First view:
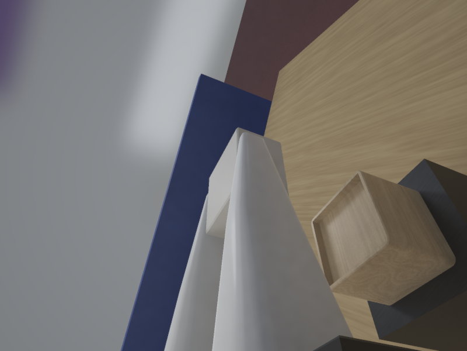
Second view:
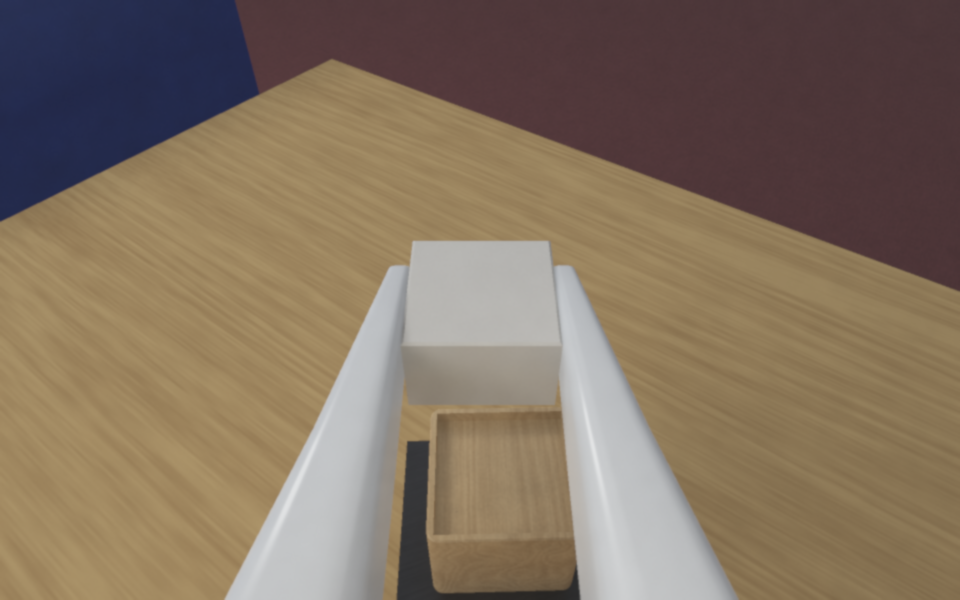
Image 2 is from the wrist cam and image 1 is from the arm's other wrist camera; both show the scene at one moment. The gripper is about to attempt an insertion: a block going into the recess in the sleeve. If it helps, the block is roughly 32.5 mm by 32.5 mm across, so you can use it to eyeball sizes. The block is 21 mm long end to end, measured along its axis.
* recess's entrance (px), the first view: (342, 229)
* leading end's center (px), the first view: (266, 193)
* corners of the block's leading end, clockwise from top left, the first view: (281, 144), (289, 198), (252, 243), (249, 190)
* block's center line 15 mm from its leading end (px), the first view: (234, 184)
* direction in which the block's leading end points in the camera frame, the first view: [0.92, 0.29, 0.28]
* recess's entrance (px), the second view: (502, 468)
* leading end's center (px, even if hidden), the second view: (481, 350)
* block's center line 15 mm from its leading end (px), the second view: (481, 306)
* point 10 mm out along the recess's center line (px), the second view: (503, 447)
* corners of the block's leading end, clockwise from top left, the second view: (420, 303), (542, 303), (551, 404), (411, 404)
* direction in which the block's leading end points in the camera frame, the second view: [0.00, 0.71, 0.70]
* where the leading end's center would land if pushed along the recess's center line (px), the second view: (481, 425)
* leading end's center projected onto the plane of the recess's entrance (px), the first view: (329, 213)
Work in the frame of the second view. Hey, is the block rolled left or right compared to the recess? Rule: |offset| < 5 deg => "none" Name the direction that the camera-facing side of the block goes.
none
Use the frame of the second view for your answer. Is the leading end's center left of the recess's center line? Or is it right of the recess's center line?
left
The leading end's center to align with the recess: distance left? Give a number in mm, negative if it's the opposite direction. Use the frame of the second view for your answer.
-5.8
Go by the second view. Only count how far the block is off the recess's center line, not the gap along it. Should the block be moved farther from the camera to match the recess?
No
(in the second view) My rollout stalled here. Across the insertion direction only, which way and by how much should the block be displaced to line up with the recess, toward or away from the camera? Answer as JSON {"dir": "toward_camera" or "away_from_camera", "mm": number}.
{"dir": "toward_camera", "mm": 12.9}
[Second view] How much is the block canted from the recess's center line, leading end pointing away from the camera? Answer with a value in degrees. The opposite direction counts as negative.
0.0
